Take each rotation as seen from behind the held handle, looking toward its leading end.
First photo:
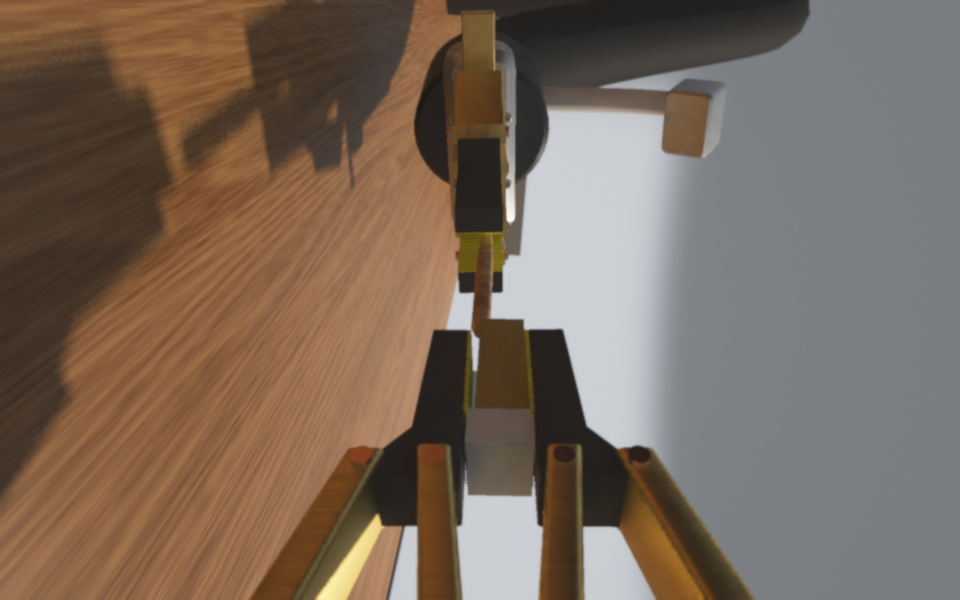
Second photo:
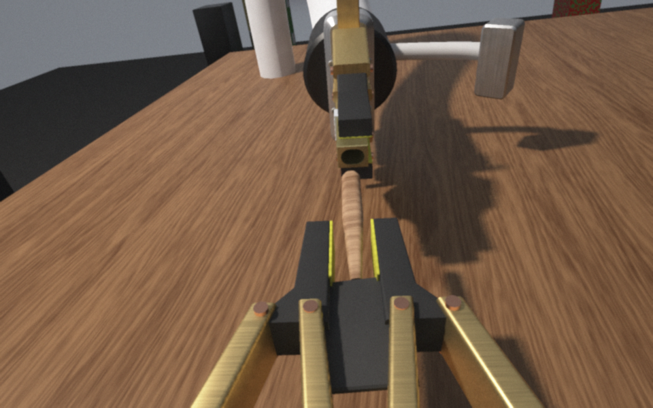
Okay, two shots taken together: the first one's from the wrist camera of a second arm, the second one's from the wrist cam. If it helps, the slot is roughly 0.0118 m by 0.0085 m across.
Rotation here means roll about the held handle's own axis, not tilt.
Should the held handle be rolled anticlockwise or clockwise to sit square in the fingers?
clockwise

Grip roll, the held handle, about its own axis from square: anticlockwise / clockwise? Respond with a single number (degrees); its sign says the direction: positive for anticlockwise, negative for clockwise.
6
